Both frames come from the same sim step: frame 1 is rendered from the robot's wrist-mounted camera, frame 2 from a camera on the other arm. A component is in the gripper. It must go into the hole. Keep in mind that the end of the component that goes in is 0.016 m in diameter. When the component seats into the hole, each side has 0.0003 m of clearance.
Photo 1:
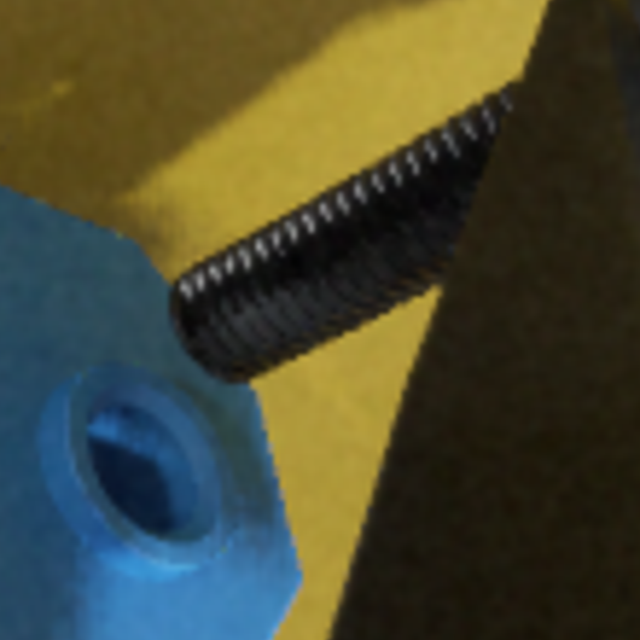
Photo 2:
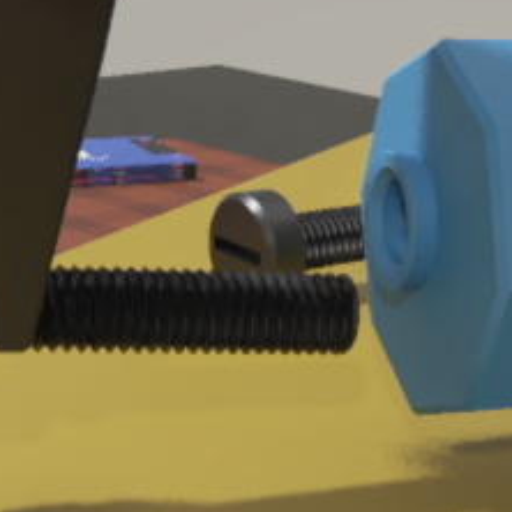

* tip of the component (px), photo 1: [215, 326]
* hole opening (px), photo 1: [155, 462]
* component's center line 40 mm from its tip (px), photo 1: [467, 190]
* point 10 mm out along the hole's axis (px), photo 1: [215, 432]
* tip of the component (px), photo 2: [345, 314]
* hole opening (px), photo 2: [387, 221]
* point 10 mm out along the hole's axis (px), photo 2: [337, 223]
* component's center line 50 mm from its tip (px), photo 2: [85, 309]
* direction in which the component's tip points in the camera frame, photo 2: [0.91, -0.02, 0.42]
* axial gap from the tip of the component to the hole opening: 7.6 mm
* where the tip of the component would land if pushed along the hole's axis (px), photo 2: [382, 312]
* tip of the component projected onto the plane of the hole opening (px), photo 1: [172, 350]
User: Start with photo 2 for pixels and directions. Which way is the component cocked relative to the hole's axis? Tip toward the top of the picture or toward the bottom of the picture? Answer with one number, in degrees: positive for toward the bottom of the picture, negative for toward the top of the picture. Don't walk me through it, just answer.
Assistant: 4
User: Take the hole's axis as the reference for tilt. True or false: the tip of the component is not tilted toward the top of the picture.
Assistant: True
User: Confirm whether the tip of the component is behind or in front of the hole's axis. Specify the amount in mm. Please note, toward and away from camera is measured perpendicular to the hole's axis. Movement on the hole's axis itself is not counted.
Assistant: behind, 4.9 mm
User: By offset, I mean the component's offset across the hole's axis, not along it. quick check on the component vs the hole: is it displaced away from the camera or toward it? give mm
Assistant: away from the camera, 4.9 mm
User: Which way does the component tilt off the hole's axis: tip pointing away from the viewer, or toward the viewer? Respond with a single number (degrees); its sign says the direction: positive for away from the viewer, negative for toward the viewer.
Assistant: 2
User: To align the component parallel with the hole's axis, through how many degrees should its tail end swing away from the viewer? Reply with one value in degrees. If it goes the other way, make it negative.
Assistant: 2
